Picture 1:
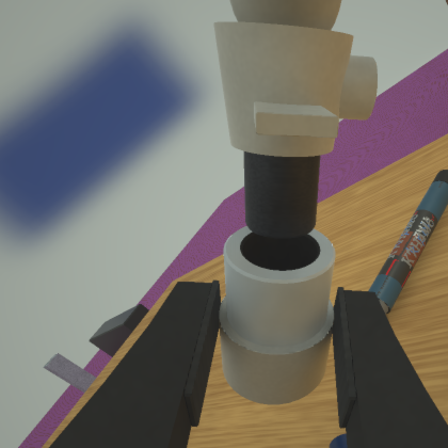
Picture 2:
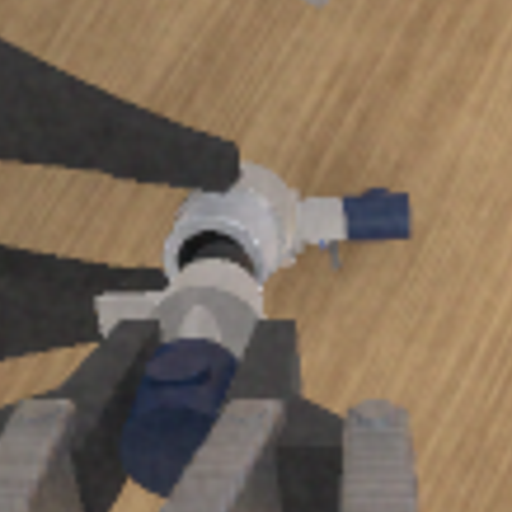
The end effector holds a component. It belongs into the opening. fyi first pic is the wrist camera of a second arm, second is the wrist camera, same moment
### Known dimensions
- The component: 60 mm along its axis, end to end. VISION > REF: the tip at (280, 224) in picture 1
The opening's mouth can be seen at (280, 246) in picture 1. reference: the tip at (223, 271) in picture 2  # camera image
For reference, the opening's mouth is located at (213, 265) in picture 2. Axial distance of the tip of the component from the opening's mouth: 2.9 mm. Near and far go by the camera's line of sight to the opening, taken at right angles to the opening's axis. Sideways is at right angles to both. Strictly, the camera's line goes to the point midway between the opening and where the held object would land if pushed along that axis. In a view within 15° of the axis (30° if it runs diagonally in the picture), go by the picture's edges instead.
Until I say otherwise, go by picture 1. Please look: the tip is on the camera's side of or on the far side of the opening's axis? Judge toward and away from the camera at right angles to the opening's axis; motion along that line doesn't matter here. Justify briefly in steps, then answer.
Picture 1: tip at (280, 224), opening at (280, 246)
Picture 2: tip at (223, 271), opening at (213, 265)
Let g be the gap along the axis, d the offset away from picture 1's camera, and s the offset to the right in picture 1
s ≈ -0.1 mm
In picture 1 it looks 3.7 mm out along the axis: 0.84 g + 0.55 d = 3.7
In picture 2 it looks 2.0 mm across the axis (right is positive): 0.88 d + 0.48 s = 2.0
Solving: g = 2.9 mm, d = 2.3 mm
Final answer: far side
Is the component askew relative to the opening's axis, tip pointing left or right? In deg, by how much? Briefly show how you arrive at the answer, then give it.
Tip at (280, 224)
30 mm back along its center line: (285, 12)
If it were straight, that would be at (290, 12)
The difference has a component of 5.2 px left
At about 7.96 px/mm, that's 5.2 / 7.96 = 0.7 mm
Its tail end leans asin(0.7 / 30) = 1° that way, so its tip points right
Final answer: 1° right
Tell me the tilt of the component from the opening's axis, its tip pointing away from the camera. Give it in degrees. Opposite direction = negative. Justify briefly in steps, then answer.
If it were straight, the component would be seen about 60° from end-on
It's seen about 67° from end-on
Its tail end leans 67 - 60 = 7° away from the camera, so its tip points towards the camera
Final answer: -7
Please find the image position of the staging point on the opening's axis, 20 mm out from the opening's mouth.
(286, 124)
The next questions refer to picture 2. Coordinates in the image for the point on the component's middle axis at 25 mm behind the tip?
(208, 332)
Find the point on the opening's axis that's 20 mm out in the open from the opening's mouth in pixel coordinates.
(186, 312)
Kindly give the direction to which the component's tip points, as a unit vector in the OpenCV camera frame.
[-0.12, -0.49, 0.87]
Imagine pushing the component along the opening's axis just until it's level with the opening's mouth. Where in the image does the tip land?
(227, 265)
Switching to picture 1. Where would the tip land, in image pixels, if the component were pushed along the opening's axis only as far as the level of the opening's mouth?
(280, 239)
